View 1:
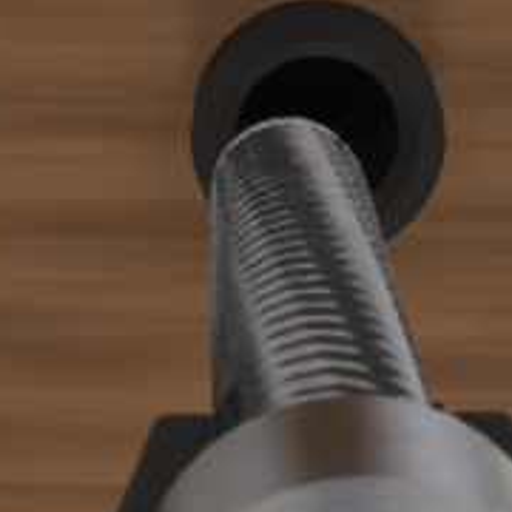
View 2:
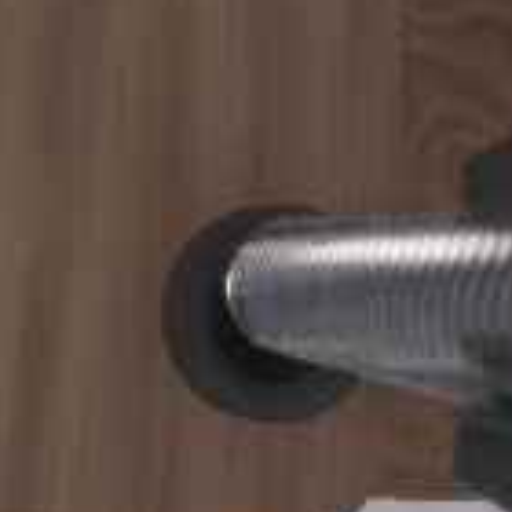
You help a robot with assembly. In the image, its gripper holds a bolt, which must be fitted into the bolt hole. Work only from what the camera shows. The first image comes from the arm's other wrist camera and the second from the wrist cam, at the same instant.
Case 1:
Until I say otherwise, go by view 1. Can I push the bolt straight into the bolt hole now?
No. Tilt the bolt's tail end 2° left, pivoting on its tip. Shift the bolt 4 mm right and 3 mm towards the camera. Then push it straight in.

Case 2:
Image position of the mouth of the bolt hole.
(318, 140)

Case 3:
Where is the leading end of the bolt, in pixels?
(286, 188)

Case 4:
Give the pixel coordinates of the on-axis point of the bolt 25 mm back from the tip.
(301, 281)

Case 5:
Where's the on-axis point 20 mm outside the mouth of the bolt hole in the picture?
(325, 203)

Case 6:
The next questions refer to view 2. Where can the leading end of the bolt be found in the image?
(286, 286)

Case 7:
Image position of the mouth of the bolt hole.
(284, 314)

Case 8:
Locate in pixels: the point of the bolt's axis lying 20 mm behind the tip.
(356, 294)

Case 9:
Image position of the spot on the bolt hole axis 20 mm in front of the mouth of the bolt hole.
(351, 319)

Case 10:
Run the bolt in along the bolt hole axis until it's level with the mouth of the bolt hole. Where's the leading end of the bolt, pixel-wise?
(264, 285)

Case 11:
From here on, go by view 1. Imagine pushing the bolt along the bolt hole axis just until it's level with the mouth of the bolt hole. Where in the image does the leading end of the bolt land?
(285, 166)
